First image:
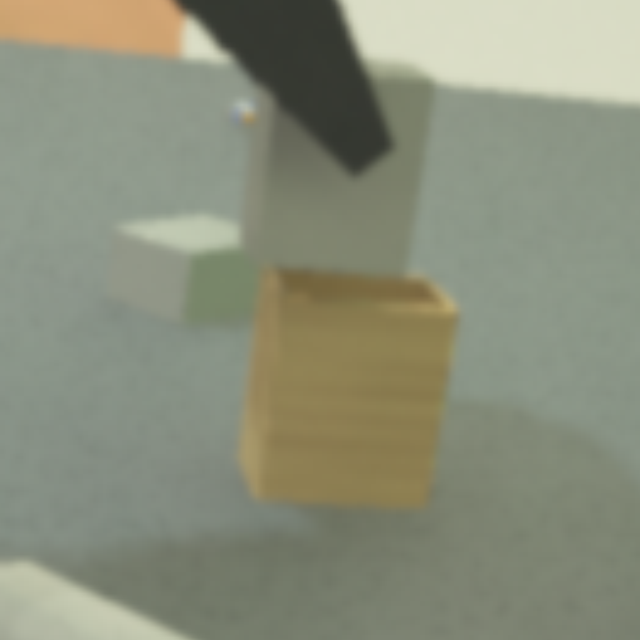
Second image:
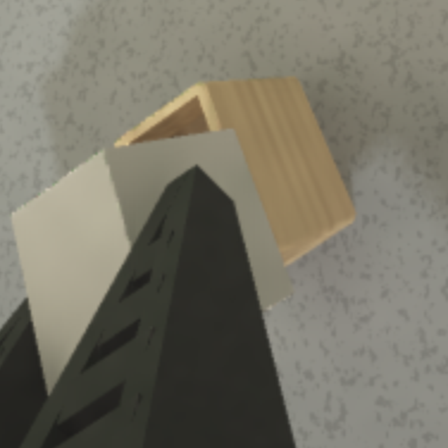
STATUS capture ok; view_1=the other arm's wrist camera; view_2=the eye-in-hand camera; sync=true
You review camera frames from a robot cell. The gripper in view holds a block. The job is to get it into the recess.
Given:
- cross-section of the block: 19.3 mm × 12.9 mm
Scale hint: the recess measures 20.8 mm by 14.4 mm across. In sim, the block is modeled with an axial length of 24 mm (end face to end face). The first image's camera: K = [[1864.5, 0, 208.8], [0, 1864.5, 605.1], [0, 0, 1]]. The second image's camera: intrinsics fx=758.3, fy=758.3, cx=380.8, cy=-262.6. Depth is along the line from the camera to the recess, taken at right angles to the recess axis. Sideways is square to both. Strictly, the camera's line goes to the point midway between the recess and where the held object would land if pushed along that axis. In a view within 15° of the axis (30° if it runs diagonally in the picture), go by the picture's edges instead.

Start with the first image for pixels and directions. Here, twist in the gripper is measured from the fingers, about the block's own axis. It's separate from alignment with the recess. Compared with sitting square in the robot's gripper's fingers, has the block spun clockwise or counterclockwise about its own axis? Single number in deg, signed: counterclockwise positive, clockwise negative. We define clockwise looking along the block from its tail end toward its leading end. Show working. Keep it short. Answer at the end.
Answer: Across its leading end, its midline runs from x=246, y=253 to x=395, y=265
Square in the fingers, that would run from x=246, y=253 to x=395, y=265
So it's rolled about 0°
Answer: 0
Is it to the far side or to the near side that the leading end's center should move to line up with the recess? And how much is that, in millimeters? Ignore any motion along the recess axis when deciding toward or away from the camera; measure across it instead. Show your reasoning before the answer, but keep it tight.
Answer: The first image: leading end at x=321, y=259, recess at x=358, y=286
The second image: leading end at x=222, y=233, recess at x=183, y=197
Let g be the gap along the axis, d the offset away from the first image's camera, and s the offset to the right in the first image
s ≈ -5.3 mm
In the first image it looks 2.8 mm out along the axis: 0.97 g + 0.23 d = 2.8
In the second image it looks -4.2 mm out along the axis: 0.59 g + 0.8 d + 0.04 s = -4.2
Solving: g = 4.9 mm, d = -8.6 mm
Answer: far side, 8.6 mm
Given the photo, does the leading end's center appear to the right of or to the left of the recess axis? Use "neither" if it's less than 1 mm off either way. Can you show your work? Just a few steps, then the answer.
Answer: Leading end at x=321, y=259, recess at x=358, y=286
Gap along the axis ≈ 4.9 mm
Pushed straight in, it lands at x=315, y=297
Its miss has a component of 41.0 px left
Scale that way ≈ 7.71 px/mm
Offset = 41.0 / 7.71 = 5.3 mm
Answer: left
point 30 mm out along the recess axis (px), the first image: x=392, y=52
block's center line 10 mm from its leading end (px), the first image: x=331, y=180
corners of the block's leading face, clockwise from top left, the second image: x=158, y=180, x=234, y=128, x=295, y=292, x=210, y=347
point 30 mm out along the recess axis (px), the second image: x=2, y=247
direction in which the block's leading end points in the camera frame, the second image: [0.39, 0.35, 0.85]
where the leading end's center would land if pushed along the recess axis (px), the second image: x=244, y=225
